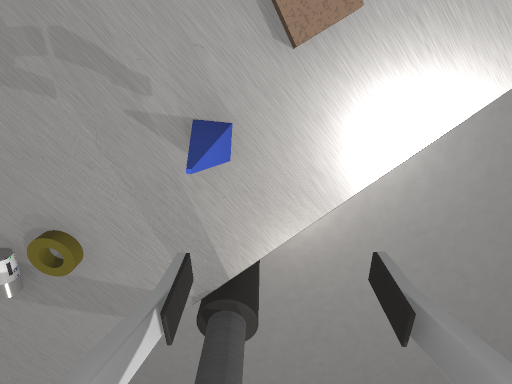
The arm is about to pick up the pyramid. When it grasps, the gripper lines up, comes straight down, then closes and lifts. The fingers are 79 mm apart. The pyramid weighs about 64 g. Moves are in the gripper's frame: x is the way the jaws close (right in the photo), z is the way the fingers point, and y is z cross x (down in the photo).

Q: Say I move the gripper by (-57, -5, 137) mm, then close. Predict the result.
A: It's held firmly, and lifts cleanly.
